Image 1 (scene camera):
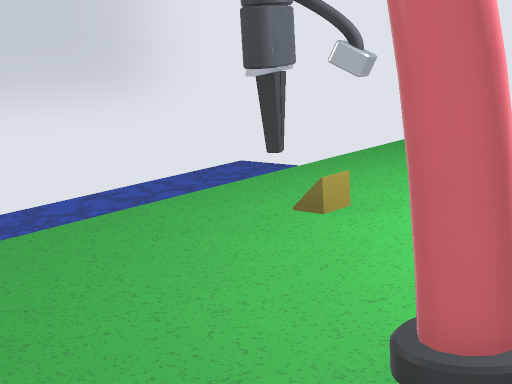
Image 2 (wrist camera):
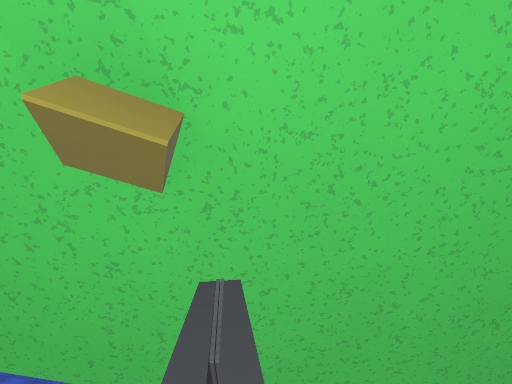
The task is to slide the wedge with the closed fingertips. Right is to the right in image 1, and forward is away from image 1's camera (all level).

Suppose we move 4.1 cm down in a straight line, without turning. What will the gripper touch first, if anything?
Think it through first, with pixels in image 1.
Path of the gripper's tip: [275, 152] to [277, 190]
Height above the table: 7.0 cm to 3.0 cm
Nothing is in the way.
Answer: Nothing
